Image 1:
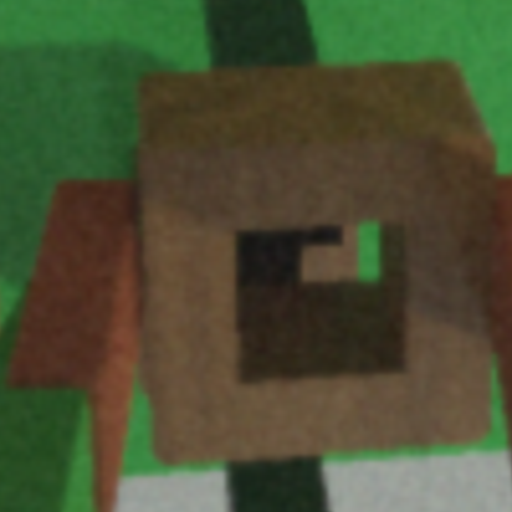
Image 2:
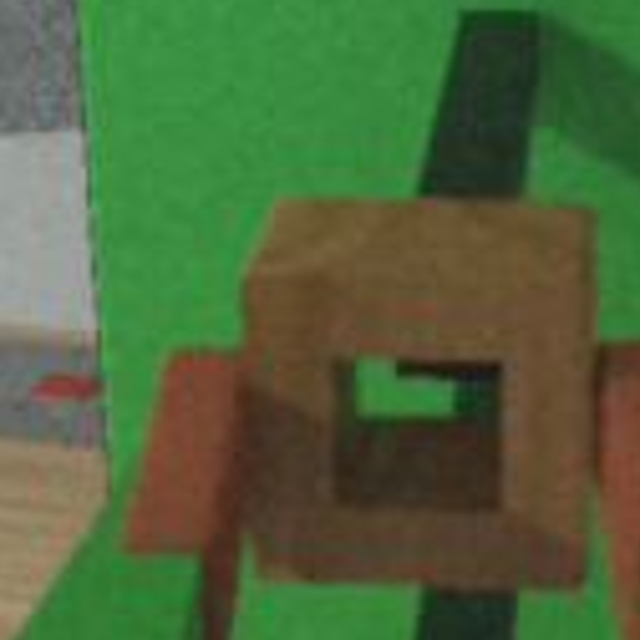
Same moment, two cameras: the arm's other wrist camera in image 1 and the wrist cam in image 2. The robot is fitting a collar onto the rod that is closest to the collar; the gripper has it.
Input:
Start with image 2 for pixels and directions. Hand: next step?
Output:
It's lined up and straight, so guide it straight on.
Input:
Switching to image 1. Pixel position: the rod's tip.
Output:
[288, 199]
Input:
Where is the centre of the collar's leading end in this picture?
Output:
[301, 212]
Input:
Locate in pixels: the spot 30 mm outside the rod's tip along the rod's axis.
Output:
[333, 431]
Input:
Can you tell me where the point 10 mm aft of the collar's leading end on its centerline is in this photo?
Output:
[316, 280]
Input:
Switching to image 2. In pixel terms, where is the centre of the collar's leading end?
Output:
[435, 345]
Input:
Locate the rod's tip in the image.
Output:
[448, 330]
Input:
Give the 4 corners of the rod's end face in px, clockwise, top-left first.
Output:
[393, 279], [503, 281], [503, 381], [395, 378]
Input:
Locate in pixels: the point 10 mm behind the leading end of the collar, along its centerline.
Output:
[422, 413]
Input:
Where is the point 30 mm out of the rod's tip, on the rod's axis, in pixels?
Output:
[408, 556]
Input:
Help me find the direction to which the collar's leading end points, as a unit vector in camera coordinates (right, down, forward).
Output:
[0.05, -0.35, 0.93]
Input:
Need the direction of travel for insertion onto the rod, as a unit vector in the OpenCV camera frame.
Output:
[0.04, -0.35, 0.94]
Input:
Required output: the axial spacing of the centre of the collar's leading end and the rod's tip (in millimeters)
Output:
2.3 mm
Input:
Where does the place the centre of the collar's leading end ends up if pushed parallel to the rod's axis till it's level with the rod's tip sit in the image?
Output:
[438, 331]
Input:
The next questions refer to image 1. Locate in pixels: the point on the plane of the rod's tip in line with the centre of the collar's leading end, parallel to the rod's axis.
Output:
[298, 197]
